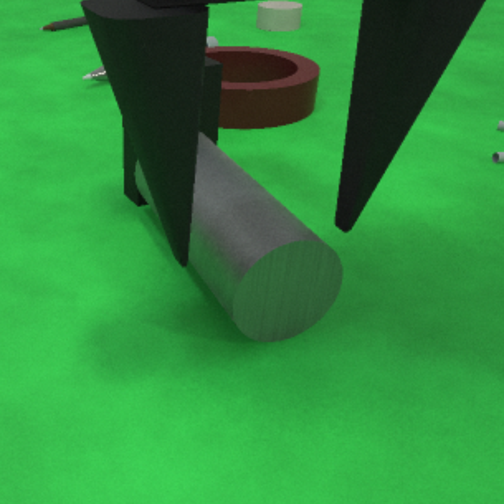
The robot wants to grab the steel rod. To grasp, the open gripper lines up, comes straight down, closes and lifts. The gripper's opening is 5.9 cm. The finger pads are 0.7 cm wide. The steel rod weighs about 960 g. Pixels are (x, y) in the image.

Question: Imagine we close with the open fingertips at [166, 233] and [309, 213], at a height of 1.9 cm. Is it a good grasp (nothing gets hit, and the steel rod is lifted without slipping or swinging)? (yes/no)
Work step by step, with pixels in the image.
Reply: Way in: clear.
The fingers overlap it by 2.0 cm from their tips.
Width at the pads: 3.8 cm
Once gripped, the pads press on it head-on.
Weight: about 960 g
Center of mass: [222, 220], 0.4 cm horizontally from the middle of where it's gripped
The pads can hold that.
Answer: yes
